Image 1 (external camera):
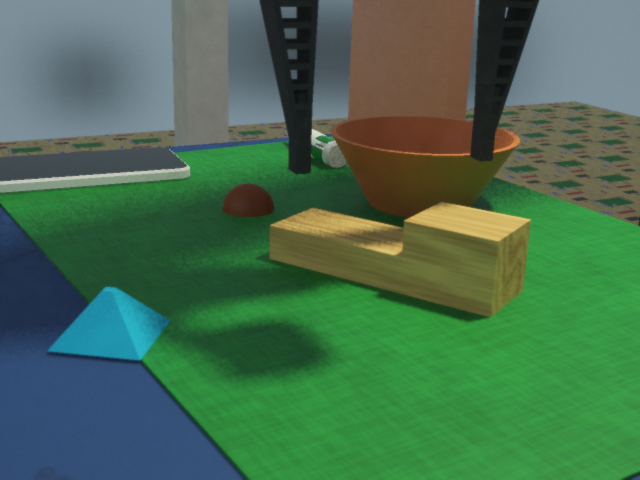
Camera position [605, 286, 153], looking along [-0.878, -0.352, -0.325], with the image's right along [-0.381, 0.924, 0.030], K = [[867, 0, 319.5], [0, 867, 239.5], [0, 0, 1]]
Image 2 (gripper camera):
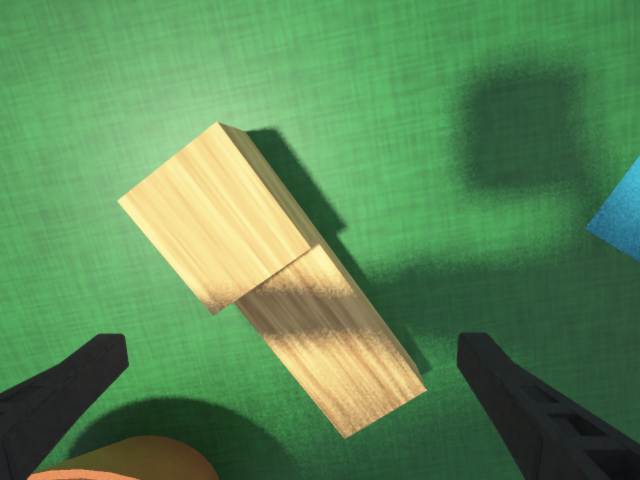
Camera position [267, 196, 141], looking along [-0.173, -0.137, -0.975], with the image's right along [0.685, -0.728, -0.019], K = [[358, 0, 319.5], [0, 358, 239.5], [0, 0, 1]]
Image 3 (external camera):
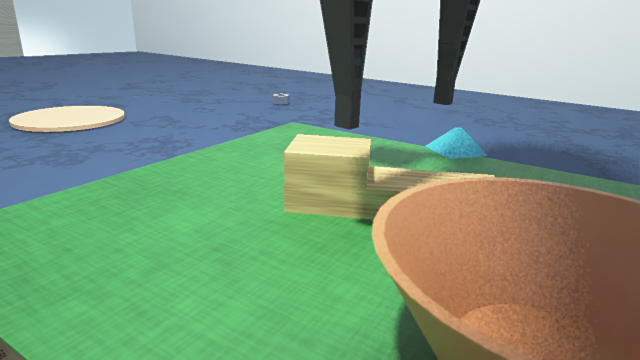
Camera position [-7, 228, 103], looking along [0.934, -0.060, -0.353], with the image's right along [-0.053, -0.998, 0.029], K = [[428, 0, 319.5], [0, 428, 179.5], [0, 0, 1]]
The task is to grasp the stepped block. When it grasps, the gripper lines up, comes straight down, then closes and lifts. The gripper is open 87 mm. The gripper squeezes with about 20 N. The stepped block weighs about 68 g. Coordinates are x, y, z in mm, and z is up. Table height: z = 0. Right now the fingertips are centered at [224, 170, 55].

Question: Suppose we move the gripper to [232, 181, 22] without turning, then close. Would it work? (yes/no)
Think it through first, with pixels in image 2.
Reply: Open fingertips: [166, 264] and [416, 262]
Their height above the table: 22 mm
Way in: clear.
The fingers overlap it by 13 mm from their tips.
They meet a corner or a slope.
That's too steep for friction to hold.
Answer: no
